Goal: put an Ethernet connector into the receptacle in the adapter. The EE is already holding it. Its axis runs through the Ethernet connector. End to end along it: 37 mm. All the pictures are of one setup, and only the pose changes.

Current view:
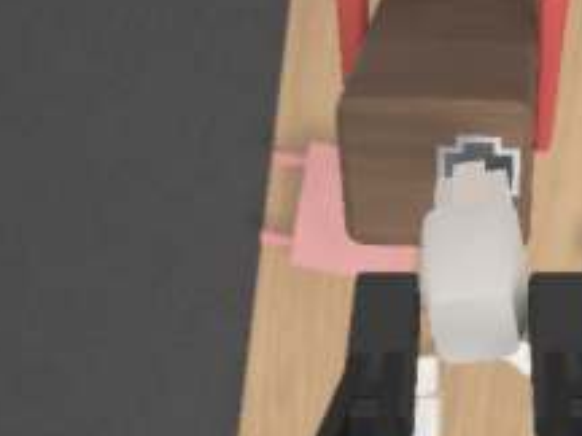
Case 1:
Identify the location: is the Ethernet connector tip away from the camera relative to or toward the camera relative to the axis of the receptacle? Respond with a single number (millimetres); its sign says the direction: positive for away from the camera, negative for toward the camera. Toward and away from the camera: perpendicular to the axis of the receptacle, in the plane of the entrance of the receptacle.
-1.5

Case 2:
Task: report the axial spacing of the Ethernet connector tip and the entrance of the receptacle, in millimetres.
9.0

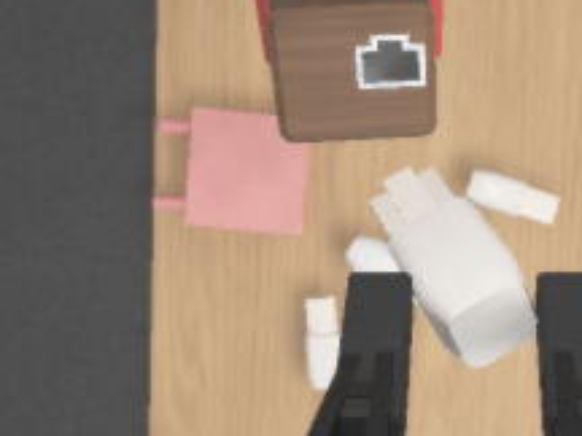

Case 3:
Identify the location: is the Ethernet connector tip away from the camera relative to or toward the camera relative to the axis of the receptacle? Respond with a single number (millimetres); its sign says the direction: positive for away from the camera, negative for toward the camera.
0.0

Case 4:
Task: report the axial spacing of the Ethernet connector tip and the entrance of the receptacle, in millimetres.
54.1

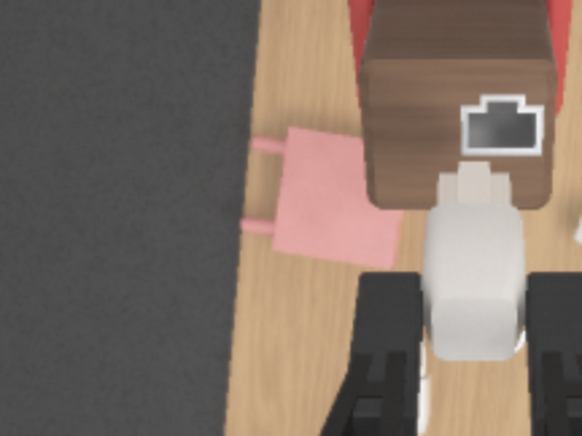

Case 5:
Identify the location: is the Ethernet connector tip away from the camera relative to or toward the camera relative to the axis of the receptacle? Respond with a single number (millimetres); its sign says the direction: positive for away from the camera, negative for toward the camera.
3.4

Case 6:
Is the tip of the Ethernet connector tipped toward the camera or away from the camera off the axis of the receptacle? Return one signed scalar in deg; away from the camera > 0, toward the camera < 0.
0

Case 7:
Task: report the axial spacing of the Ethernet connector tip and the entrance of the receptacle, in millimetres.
14.6

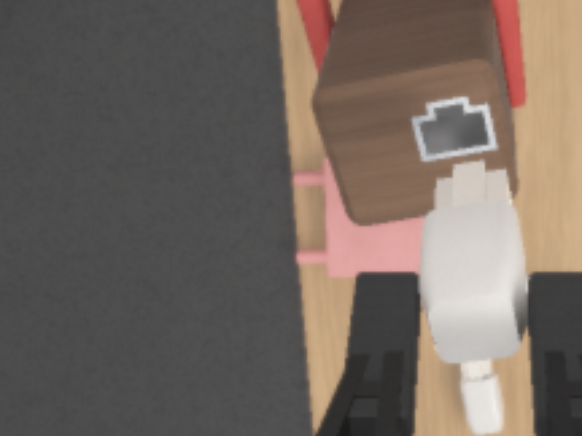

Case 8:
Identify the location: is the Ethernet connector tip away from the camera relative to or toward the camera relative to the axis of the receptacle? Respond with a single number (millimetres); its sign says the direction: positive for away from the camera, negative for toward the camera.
-0.6

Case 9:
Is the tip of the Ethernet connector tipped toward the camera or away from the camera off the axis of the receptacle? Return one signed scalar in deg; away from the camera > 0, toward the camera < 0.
0

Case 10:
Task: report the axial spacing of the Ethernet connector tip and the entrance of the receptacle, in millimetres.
21.6

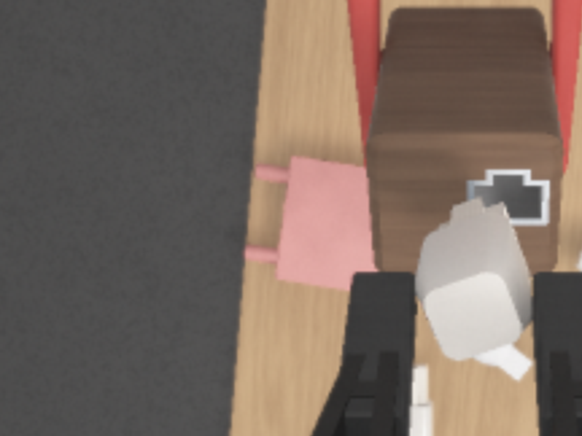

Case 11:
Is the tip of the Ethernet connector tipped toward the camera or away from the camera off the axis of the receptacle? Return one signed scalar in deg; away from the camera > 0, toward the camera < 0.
15

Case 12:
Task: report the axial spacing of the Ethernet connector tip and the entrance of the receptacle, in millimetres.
8.8

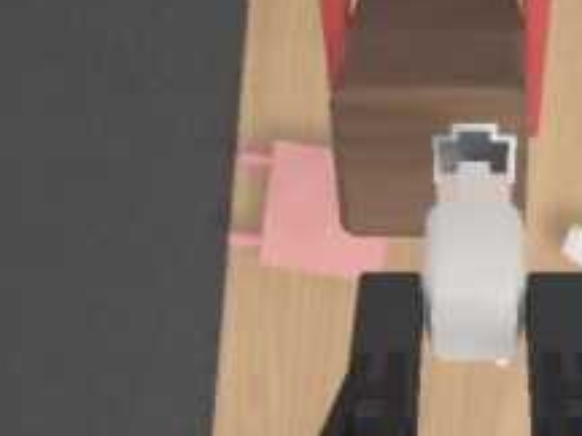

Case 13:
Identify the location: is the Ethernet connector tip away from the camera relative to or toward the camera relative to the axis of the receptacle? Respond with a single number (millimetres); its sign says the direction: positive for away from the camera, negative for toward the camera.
0.0

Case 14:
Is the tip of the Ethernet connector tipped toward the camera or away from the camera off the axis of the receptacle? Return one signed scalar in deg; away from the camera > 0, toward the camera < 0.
0

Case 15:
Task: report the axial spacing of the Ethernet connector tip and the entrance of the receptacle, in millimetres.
10.7

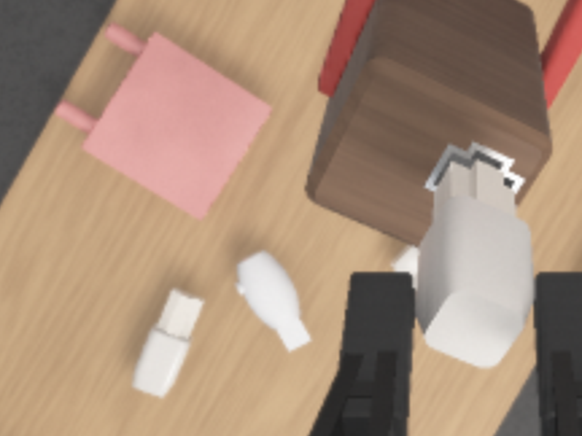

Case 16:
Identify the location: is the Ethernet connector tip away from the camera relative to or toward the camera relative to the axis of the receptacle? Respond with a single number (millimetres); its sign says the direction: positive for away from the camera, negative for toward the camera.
0.0

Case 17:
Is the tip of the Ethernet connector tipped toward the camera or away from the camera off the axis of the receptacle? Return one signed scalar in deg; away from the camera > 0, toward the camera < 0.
0

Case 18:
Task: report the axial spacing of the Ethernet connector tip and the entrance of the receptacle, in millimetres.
2.5
